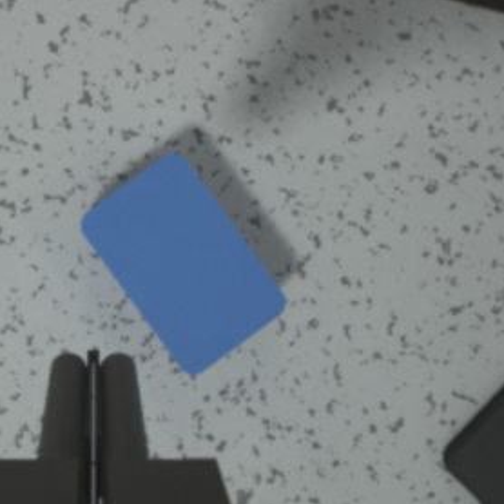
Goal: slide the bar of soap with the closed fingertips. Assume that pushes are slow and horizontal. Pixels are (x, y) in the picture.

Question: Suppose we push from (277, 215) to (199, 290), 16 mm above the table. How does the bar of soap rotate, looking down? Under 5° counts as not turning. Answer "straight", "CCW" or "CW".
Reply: CW
